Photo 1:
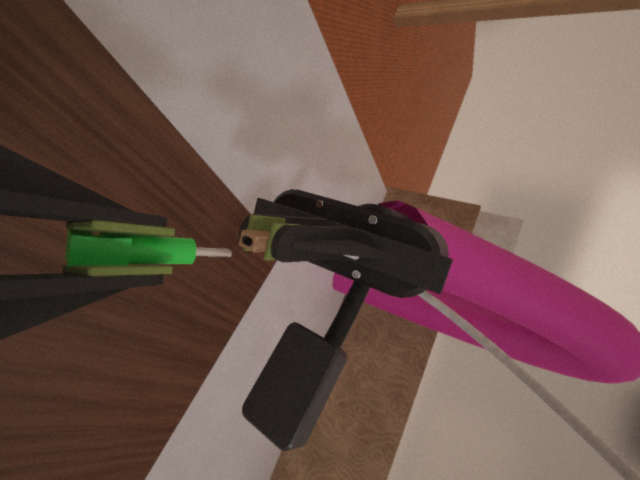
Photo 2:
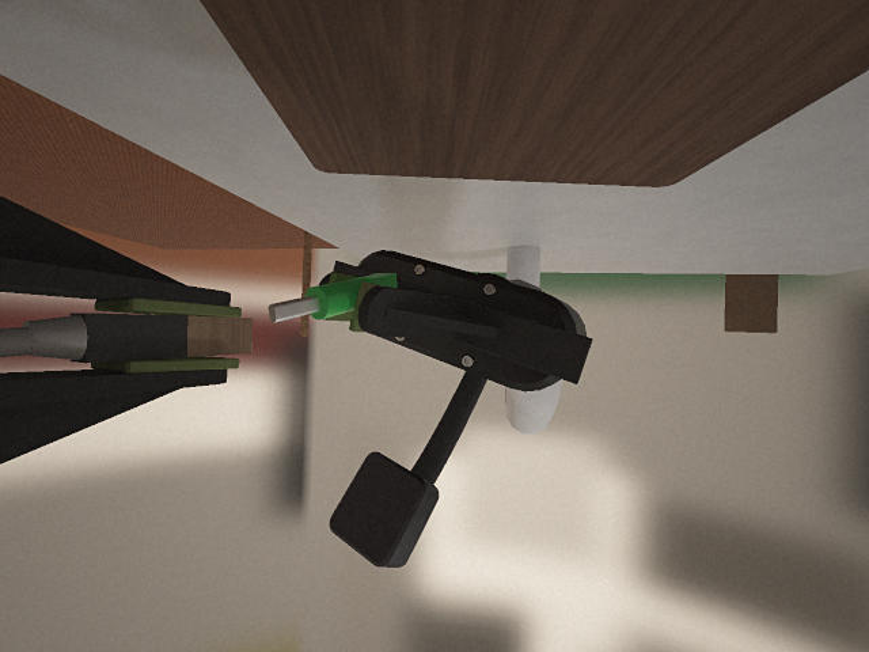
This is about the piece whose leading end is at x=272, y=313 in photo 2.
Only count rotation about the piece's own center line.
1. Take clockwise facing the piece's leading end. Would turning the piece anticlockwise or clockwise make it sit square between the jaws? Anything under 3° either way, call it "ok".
clockwise

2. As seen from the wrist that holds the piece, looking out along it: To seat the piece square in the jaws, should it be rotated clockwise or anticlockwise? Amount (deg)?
anticlockwise, 14.2°

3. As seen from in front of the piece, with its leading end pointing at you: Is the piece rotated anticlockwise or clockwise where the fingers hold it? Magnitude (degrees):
anticlockwise, 14.2°
